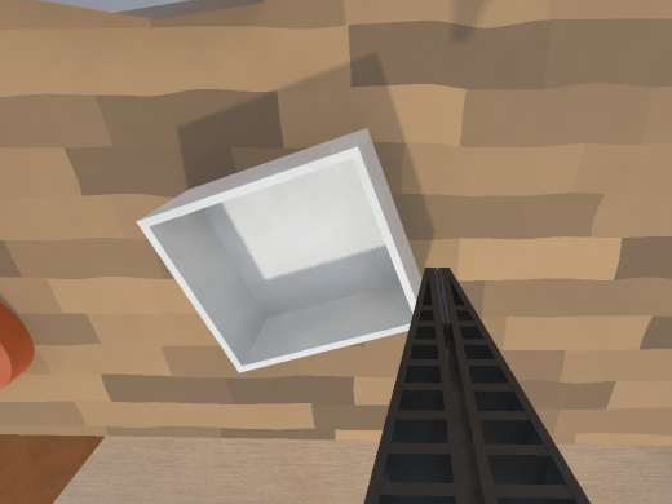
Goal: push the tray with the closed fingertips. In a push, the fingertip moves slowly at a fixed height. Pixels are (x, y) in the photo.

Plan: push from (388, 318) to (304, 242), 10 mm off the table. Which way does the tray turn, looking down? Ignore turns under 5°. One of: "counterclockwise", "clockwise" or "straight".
straight
